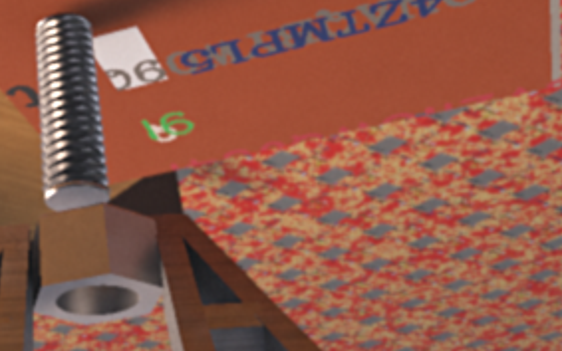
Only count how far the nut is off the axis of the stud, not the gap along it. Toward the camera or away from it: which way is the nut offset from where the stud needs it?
Toward

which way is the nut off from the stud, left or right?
right

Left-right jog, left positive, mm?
1.3 mm
